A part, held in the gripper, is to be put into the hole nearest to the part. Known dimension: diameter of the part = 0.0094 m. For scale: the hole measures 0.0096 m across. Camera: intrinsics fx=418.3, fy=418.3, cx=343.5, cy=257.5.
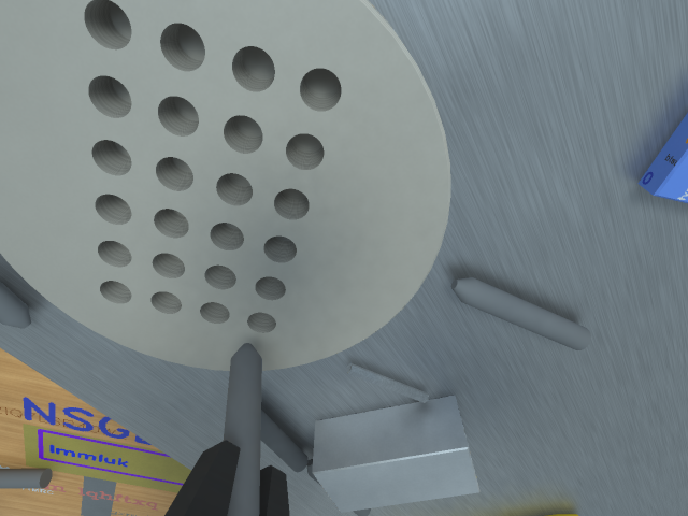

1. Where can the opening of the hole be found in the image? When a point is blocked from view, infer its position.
(261, 322)
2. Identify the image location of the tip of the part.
(247, 346)
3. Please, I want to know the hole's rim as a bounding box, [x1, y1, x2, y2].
[247, 312, 276, 332]
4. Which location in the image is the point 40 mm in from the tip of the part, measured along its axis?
(240, 474)
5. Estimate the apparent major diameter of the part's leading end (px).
11 px
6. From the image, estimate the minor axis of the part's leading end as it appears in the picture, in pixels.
7 px
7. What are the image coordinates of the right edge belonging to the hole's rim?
(275, 325)
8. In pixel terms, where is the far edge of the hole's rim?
(259, 332)
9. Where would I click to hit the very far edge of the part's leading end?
(246, 350)
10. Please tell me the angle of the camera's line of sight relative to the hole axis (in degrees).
46°
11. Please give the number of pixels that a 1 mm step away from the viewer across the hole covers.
2.1
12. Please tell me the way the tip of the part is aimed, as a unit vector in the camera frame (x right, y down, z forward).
[-0.14, -0.60, 0.79]
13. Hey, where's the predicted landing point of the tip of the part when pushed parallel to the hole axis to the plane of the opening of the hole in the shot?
(253, 323)
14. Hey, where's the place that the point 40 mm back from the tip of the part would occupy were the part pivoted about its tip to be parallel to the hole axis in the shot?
(215, 473)
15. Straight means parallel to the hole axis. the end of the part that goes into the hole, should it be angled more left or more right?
right
